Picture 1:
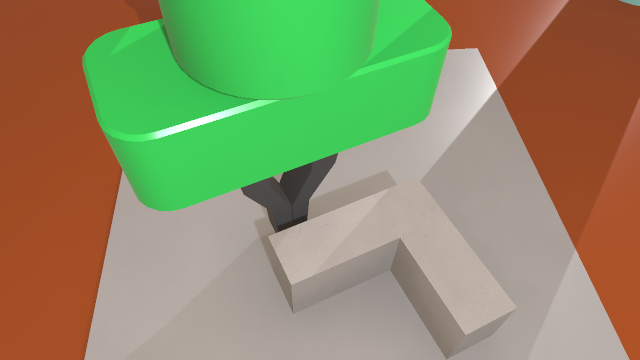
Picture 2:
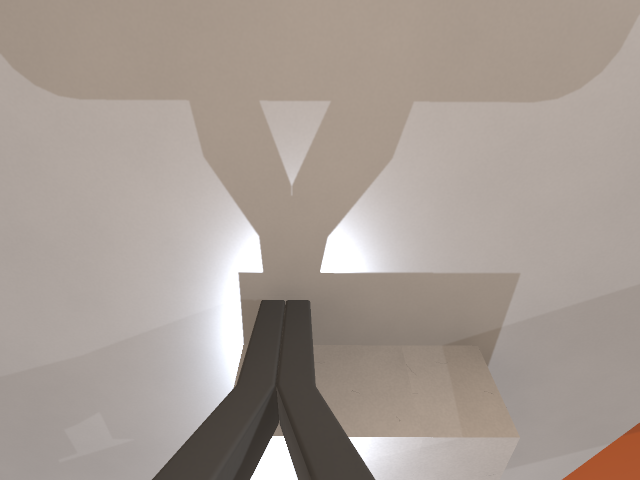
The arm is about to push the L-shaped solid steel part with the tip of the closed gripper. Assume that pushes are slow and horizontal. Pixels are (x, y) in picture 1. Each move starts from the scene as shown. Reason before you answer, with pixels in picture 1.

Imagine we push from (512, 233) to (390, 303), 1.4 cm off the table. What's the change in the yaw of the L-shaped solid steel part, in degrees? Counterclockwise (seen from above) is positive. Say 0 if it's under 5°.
Center of mass: (389, 259)
Looking along the push, its line passes 1.8 cm left of the center of mass.
Pushing on the left turns it clockwise.
Answer: -27

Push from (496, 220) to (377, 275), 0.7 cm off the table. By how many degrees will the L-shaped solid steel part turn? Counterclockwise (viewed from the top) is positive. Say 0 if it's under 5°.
Center of mass: (389, 259)
Looking along the push, its line passes 0.1 cm left of the center of mass.
That leaves almost no lever to turn it.
Answer: 0
